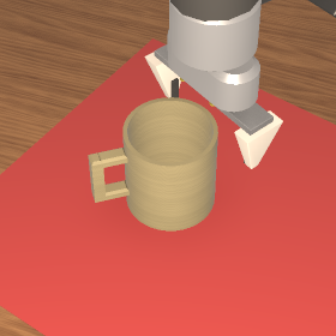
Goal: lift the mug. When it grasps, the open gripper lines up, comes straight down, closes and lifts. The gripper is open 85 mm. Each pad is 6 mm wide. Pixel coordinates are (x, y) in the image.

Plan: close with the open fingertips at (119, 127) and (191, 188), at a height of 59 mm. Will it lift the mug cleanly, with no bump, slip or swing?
Yes.
